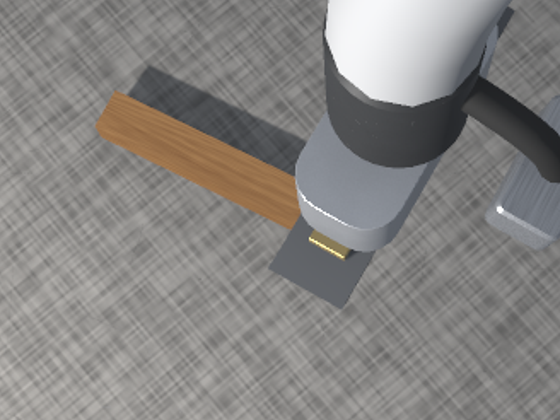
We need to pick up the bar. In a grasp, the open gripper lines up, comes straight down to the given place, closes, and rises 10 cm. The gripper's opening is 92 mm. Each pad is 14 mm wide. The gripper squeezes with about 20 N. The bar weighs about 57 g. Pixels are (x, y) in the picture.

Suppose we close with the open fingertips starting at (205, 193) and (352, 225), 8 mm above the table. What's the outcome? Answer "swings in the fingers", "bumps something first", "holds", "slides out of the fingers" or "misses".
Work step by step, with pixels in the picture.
Way in: a finger hits the bar at (204, 180).
Answer: bumps something first
